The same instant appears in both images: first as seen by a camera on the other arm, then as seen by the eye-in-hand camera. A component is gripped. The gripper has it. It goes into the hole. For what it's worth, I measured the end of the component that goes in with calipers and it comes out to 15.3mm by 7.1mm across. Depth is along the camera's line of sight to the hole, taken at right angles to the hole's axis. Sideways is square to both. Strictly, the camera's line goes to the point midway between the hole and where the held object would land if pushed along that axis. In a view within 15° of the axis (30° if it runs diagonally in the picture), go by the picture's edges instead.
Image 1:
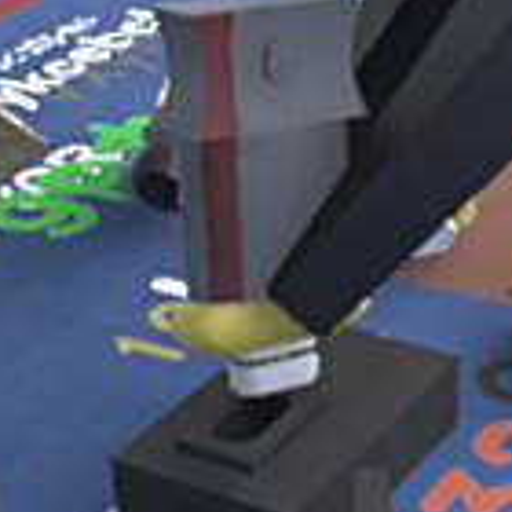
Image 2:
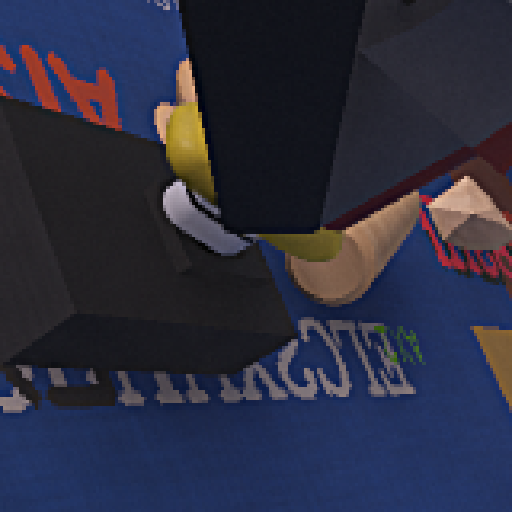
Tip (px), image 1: [273, 382]
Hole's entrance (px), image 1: [252, 417]
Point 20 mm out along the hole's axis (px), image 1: [246, 308]
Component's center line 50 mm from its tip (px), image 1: [260, 77]
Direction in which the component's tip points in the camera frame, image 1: [0.03, 0.90, 0.43]
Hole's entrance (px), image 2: [216, 232]
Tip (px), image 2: [199, 222]
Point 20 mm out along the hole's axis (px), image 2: [317, 165]
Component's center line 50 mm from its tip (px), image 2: [472, 55]
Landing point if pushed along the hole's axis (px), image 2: [188, 230]
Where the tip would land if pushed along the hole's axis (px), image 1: [274, 394]

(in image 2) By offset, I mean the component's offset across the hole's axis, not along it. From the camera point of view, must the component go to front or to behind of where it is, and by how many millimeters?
To behind, 7.6 mm

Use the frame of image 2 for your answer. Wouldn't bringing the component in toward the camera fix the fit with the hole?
No

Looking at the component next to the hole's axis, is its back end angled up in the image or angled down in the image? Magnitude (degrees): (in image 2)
Down, 1°

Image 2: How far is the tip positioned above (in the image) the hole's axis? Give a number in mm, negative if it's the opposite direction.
2.7

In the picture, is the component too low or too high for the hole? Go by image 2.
It's too high in the picture.

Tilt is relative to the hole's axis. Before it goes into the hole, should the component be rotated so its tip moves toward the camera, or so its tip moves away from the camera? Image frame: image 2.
It should be rotated so its tip moves toward the camera.

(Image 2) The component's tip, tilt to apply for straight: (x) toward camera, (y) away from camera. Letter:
x

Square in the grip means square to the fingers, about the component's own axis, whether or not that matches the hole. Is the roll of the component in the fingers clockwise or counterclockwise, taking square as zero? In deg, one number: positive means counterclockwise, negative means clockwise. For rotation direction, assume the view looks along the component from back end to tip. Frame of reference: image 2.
0

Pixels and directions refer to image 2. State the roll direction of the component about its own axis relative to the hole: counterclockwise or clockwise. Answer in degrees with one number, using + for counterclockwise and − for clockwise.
-27

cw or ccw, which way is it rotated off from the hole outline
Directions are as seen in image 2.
cw
